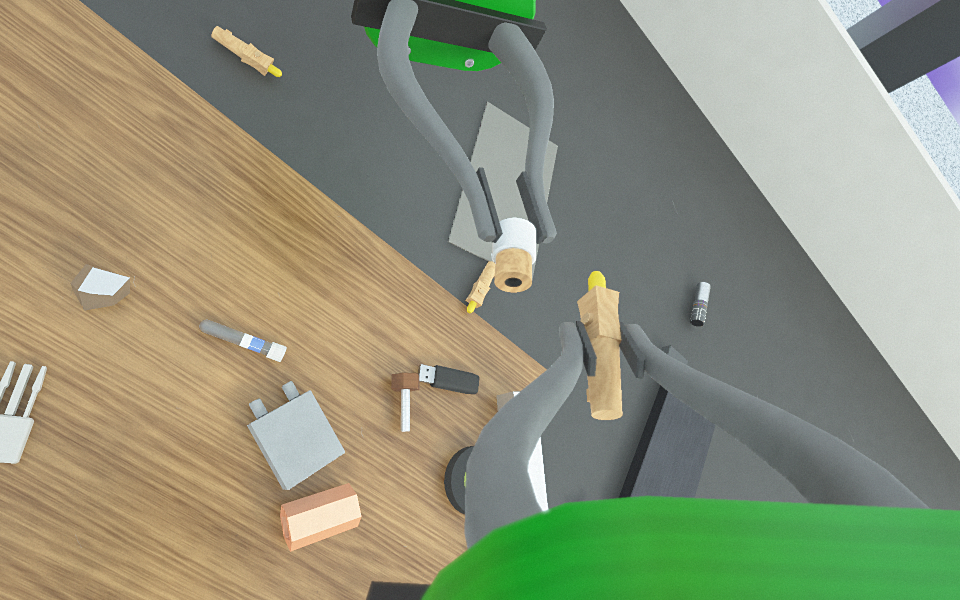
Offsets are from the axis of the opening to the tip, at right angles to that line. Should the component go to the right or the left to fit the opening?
It should go to the left.

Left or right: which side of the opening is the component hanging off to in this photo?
right

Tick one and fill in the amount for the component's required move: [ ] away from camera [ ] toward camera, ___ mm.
Away from camera, 5 mm

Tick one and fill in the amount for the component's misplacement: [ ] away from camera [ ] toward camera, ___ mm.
Toward camera, 5 mm
